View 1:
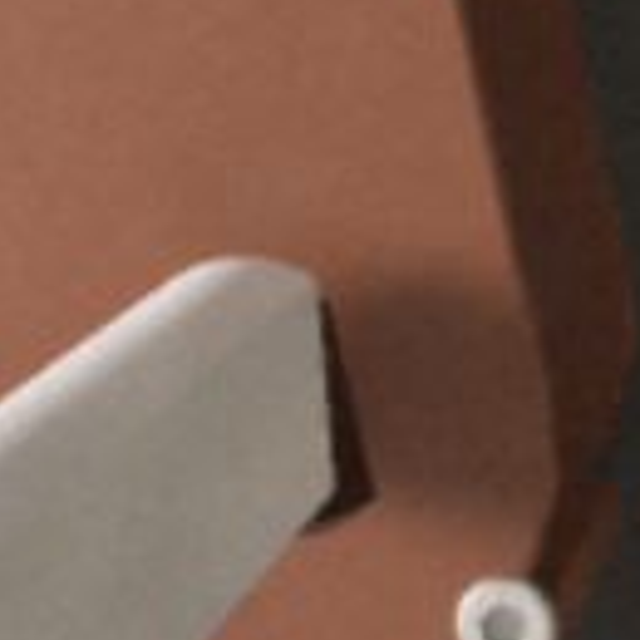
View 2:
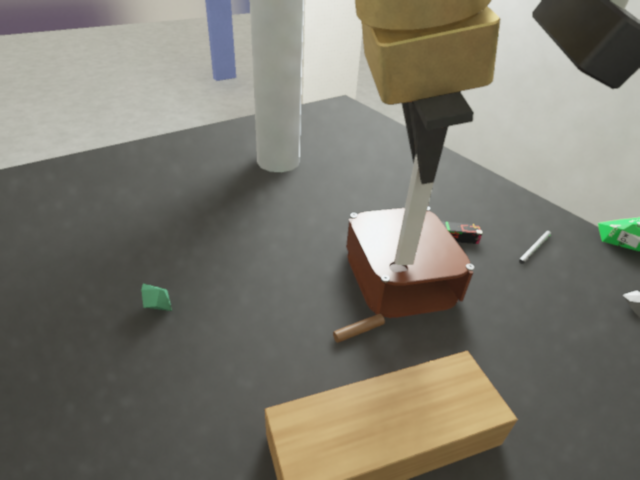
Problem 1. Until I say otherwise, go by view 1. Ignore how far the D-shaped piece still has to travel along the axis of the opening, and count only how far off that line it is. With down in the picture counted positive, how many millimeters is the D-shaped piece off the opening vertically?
-3.2 mm
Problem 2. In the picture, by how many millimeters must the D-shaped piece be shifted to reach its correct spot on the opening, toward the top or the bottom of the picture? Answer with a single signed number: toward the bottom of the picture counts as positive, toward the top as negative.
+3.2 mm
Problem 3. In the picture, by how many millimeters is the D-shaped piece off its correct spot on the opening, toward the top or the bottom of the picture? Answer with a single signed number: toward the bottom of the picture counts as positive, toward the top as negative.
-3.2 mm
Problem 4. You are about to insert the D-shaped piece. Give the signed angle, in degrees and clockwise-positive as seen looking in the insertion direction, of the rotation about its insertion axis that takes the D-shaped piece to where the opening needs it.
-9°
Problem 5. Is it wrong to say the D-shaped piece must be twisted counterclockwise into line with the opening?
No
